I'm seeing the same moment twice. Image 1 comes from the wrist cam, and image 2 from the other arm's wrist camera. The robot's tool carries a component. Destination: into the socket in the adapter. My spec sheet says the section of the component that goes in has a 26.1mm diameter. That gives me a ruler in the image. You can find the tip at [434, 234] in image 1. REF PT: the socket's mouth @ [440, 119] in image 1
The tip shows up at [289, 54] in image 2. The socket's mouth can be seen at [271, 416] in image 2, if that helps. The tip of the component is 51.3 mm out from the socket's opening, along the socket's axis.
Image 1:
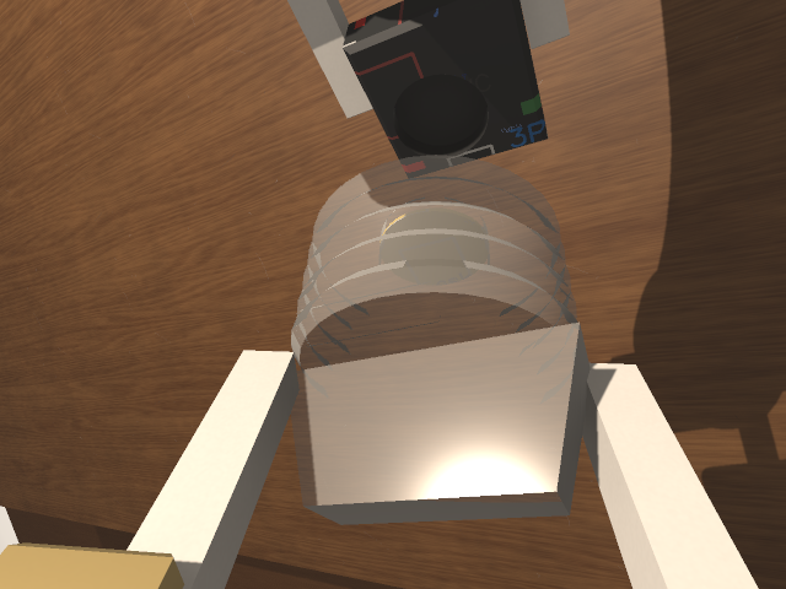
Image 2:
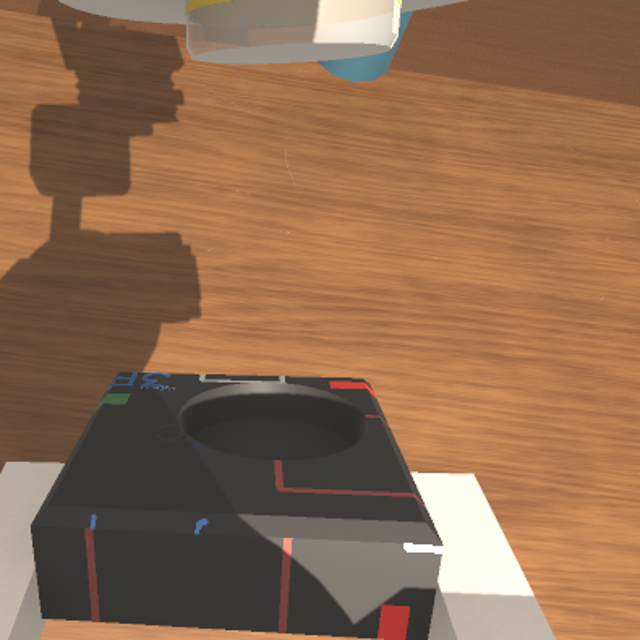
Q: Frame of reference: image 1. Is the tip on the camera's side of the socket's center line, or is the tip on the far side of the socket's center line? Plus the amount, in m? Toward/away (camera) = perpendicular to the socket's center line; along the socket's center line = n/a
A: 0.0022 m to the camera's side
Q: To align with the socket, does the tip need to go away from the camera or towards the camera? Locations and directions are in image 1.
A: Away
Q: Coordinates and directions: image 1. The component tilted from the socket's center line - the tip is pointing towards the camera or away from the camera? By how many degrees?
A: 1° away
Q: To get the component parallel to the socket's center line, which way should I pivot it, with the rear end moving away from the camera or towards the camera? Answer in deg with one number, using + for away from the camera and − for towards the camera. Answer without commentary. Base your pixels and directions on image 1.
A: 1
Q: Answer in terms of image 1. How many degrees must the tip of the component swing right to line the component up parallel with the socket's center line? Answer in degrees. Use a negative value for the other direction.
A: 1
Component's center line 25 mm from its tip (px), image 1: [433, 317]
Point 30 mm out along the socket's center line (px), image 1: [438, 183]
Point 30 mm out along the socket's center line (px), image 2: [280, 224]
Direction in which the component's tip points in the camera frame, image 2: [0.03, 0.93, 0.38]
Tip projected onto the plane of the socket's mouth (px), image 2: [272, 422]
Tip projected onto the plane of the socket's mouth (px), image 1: [437, 113]
